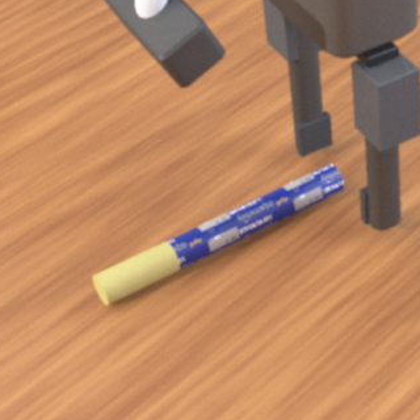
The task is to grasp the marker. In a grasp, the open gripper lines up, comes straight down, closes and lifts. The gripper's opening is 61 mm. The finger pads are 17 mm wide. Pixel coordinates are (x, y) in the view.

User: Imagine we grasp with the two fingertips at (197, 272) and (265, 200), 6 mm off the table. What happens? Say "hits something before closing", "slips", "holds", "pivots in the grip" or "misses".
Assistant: hits something before closing
